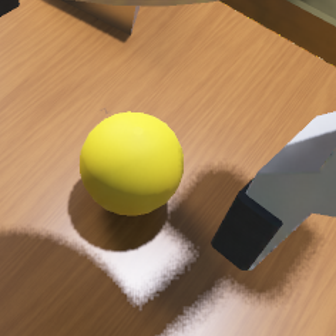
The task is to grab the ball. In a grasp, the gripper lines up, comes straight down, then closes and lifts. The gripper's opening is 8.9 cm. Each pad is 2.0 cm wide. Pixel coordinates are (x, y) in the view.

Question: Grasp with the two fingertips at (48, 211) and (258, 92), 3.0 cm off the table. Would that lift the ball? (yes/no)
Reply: no
